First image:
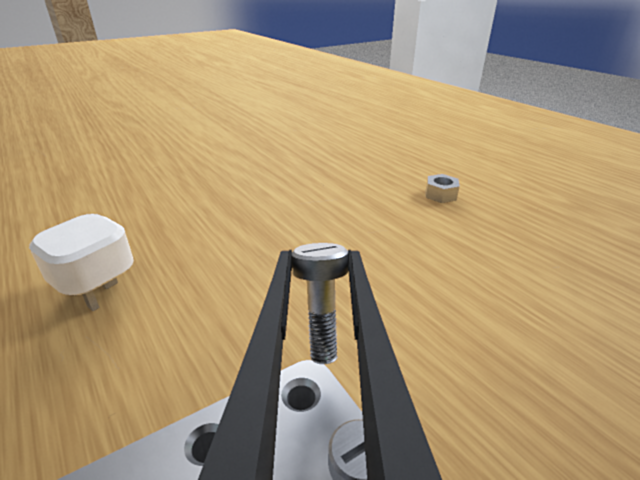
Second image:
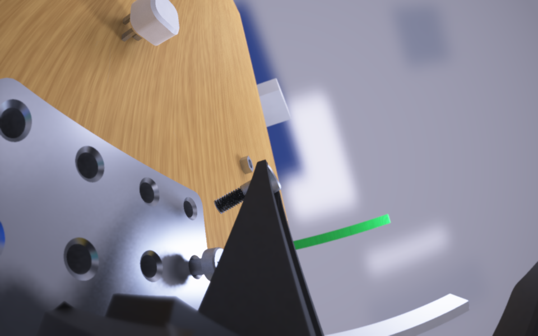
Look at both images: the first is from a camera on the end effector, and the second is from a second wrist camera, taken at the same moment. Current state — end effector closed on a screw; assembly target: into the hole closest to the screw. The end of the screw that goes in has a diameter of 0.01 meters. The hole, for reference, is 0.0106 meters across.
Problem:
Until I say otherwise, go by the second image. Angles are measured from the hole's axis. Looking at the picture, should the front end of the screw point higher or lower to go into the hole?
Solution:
higher
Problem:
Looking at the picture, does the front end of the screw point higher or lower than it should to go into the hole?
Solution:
lower
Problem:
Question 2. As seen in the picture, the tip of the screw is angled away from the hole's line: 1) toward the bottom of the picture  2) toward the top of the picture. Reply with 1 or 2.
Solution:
1
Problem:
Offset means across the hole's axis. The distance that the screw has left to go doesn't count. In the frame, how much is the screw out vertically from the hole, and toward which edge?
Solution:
3.4 mm, toward the bottom edge
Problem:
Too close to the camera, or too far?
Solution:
Too far.
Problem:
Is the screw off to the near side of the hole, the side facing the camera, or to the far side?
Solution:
far
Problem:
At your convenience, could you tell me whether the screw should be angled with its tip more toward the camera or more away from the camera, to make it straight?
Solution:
Away
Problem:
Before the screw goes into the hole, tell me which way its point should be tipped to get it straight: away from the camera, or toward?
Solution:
Away
